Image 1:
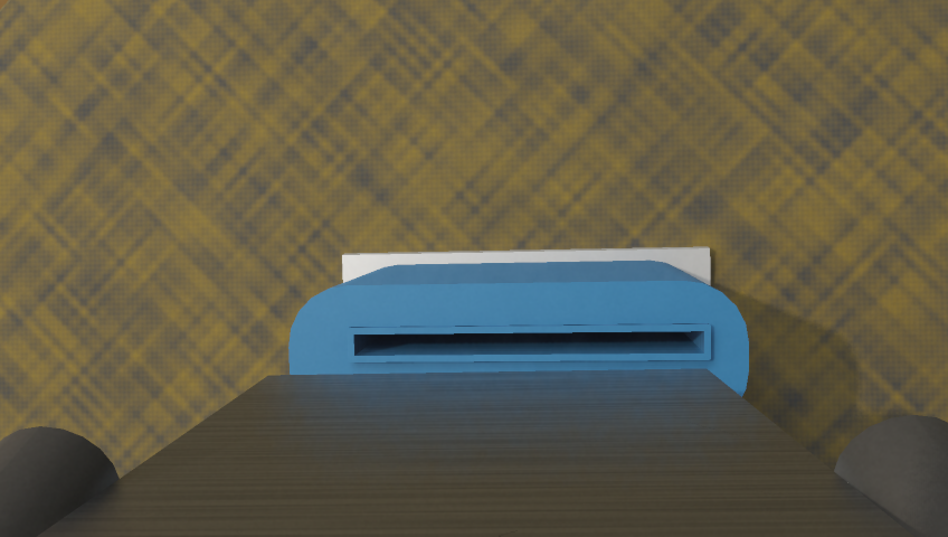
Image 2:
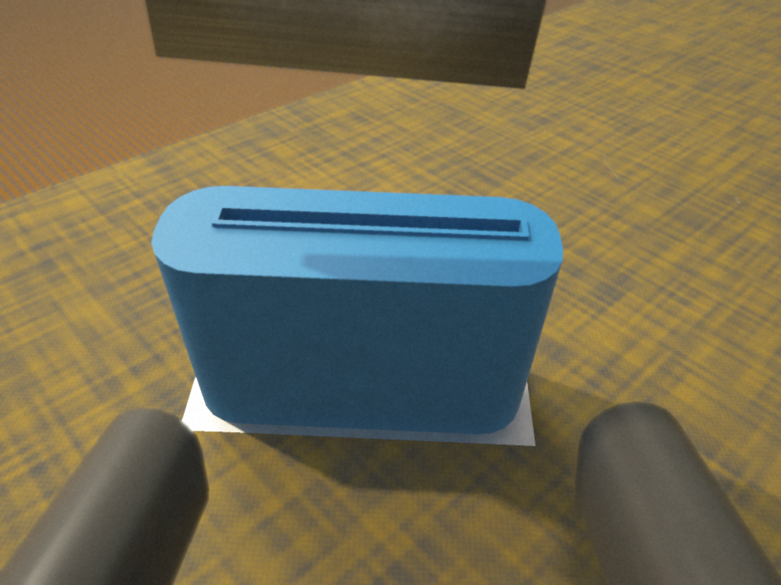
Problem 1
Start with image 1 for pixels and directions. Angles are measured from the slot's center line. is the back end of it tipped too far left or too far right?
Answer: right
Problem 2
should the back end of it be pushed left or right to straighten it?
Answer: left
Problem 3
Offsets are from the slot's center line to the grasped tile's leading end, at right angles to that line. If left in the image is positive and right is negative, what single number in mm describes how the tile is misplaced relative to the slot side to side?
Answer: +5.1 mm
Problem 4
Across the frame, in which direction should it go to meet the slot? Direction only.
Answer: right
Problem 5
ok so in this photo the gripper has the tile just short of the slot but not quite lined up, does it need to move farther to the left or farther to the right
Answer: farther to the right
